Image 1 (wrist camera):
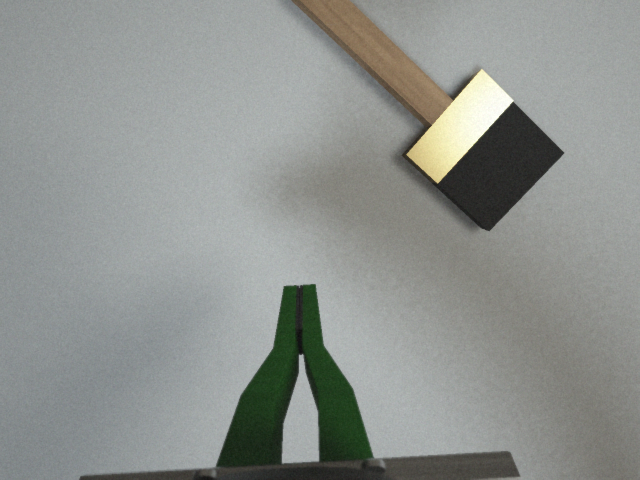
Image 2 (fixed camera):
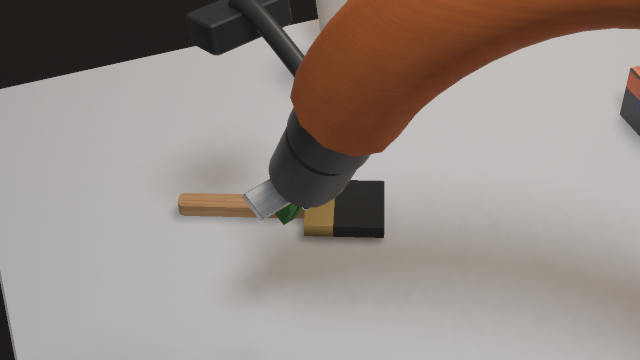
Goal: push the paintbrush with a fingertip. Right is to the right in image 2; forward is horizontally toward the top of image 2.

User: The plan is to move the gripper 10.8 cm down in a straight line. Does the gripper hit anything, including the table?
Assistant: Yes.
